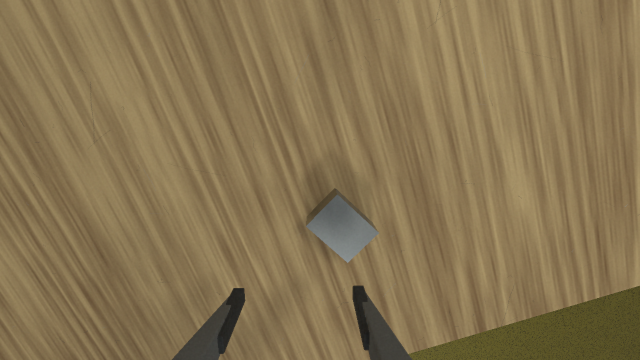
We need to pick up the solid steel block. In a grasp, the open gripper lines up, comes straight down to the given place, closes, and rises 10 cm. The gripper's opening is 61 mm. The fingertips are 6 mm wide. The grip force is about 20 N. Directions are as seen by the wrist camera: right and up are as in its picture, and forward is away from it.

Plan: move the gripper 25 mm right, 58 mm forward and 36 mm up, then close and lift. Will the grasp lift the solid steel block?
Yes

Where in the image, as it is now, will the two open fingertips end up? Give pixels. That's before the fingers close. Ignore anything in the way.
(298, 215) and (374, 214)
